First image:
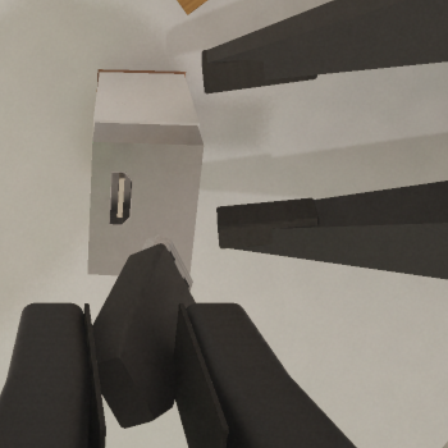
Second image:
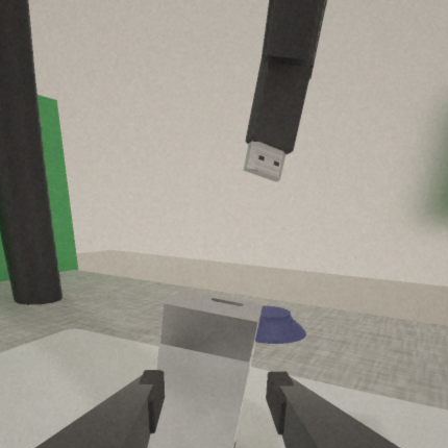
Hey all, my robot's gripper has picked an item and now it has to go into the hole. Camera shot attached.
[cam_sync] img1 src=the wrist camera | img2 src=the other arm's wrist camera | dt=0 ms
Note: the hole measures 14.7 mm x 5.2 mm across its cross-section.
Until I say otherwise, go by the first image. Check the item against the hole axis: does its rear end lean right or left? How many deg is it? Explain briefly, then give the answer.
Tip at (172, 264)
30 mm back along its center line: (142, 339)
If it were straight, that would be at (183, 346)
The difference has a component of 40.0 px left
At about 6.12 px/mm, that's 40.0 / 6.12 = 6.5 mm
Its rear end leans asin(6.5 / 30) = 13° that way, so its tip points right
So: left, 13 degrees
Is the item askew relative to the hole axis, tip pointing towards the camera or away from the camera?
away
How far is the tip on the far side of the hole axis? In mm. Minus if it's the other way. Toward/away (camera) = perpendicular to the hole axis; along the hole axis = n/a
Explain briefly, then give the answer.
The first image: tip at (172, 264), hole at (120, 199)
The second image: tip at (263, 175), hole at (227, 302)
Let g be the gap along the axis, d the offset away from the first image's camera, and s the offset to the right in the first image
s ≈ 10.9 mm
In the first image it looks 13.0 mm out along the axis: 0.37 g + 0.93 d - 0.07 s = 13.0
In the second image it looks 45.9 mm out along the axis: 0.97 g - 0.26 s = 45.9
Solving: g = 50.2 mm, d = -5.2 mm
So: -5.2
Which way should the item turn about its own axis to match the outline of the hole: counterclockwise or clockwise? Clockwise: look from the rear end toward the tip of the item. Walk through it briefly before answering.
Across its tip, its midline runs from (156, 234) to (187, 293)
Matched to the hole, that would run from (175, 232) to (169, 295)
So it's rolled about 31° counterclockwise
So: clockwise
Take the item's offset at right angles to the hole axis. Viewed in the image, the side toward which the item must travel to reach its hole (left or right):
Left
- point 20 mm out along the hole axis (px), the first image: (120, 230)
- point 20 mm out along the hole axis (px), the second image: (234, 256)
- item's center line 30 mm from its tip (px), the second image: (283, 79)
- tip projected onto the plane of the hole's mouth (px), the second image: (238, 311)
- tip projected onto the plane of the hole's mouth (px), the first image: (161, 177)
